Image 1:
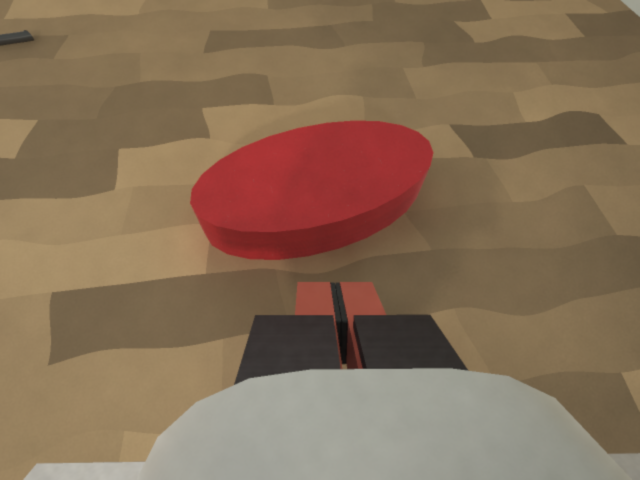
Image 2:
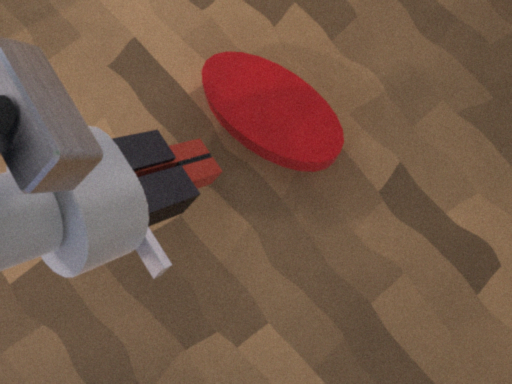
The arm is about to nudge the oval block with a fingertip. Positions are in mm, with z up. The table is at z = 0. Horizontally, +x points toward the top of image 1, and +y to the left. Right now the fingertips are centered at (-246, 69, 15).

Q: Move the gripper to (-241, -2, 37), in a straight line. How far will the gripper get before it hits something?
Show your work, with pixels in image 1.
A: Path of the gripper's tip: (334, 300) to (545, 265)
Height above the table: 15 mm to 37 mm
Nothing is in the way.
Answer: All the way
